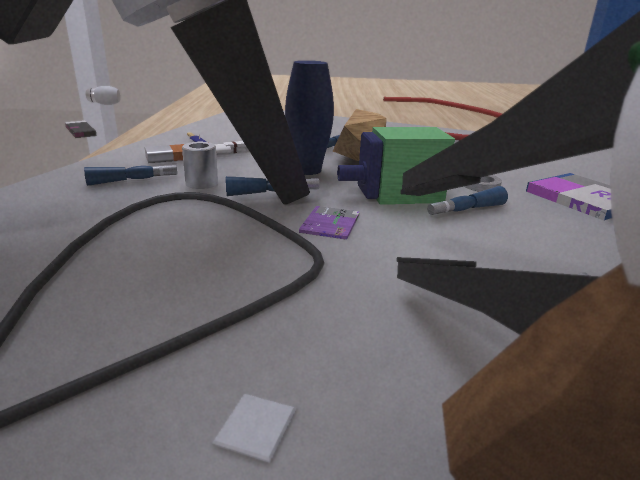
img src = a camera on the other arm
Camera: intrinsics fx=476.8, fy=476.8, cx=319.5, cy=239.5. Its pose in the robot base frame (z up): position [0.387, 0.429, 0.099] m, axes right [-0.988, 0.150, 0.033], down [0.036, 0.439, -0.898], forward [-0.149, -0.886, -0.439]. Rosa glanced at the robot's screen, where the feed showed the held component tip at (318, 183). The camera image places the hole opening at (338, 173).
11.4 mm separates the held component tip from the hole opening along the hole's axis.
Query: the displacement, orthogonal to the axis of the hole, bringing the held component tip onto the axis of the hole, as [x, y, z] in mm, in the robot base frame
[0.0, -1.5, 5.6]

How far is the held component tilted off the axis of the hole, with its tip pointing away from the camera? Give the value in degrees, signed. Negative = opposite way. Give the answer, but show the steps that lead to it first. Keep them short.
If it were straight, the held component would be seen about 81° from end-on
It's seen about 82° from end-on
Its rear end leans 82 - 81 = 1° away from the camera, so its tip points towards the camera
Answer: -1

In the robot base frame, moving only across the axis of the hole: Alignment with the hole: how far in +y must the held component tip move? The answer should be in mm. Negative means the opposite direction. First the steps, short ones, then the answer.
Move down in the image ≈ -5.8 mm, along [0.00, 0.33, -0.95]
Move away from the camera ≈ -0.5 mm, along [0.00, -0.95, -0.33]
y: -5.8 × 0.33 + -0.5 × -0.95 = -1.4 mm
Answer: -1.4

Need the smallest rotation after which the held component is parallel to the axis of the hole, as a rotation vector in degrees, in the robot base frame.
[0, -1, 0]

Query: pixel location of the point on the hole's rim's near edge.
(339, 173)

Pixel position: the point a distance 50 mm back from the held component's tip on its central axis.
(228, 186)

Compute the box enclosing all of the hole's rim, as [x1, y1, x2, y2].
[337, 167, 339, 178]

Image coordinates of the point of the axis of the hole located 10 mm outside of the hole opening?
(321, 173)

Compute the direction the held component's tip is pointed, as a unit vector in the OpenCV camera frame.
[0.99, -0.04, 0.14]

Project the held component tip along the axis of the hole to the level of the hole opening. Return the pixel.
(338, 183)

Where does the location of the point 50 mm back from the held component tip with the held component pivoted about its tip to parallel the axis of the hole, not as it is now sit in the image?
(228, 185)
